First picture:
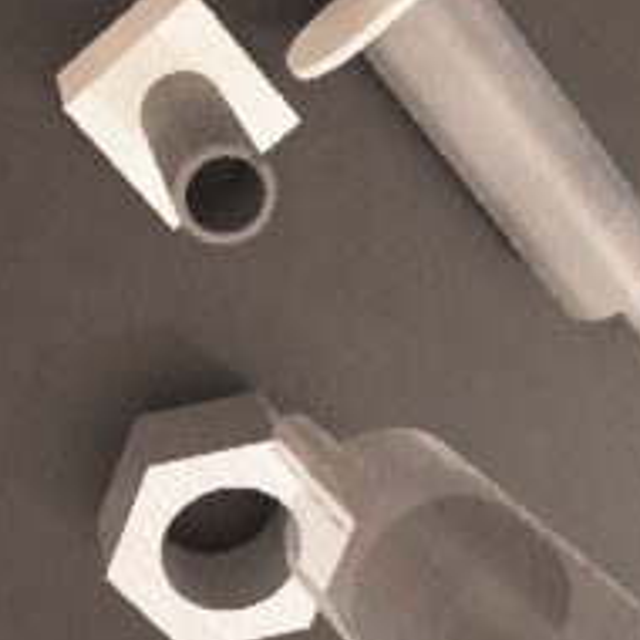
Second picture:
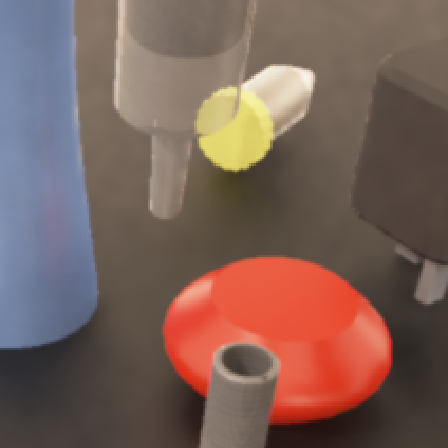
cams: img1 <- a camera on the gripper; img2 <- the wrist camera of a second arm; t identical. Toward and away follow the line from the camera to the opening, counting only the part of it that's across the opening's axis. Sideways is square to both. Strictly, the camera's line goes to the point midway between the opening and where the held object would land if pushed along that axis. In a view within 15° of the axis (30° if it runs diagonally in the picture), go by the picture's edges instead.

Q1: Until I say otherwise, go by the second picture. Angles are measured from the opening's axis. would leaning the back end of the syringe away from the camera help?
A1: yes

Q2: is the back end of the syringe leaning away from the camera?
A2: no

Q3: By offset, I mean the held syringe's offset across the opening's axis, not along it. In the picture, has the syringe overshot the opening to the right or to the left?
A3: It has overshot to the left.
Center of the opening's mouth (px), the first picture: [225, 195]
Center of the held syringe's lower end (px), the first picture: [292, 436]
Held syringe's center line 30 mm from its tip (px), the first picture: [436, 578]
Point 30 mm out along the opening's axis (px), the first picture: [277, 296]
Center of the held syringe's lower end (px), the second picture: [165, 208]
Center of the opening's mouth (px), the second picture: [246, 360]
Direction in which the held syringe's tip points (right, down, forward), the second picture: [0.00, 0.61, 0.79]
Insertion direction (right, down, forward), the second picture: [-0.02, 0.76, 0.65]
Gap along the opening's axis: 26 mm
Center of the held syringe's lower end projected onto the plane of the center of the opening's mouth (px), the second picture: [151, 347]
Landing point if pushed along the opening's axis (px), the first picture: [246, 332]

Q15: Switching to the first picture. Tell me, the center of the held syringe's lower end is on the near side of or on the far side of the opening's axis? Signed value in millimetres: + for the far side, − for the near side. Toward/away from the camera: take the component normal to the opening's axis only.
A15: 15

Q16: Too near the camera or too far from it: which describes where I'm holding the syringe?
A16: Too far from it.
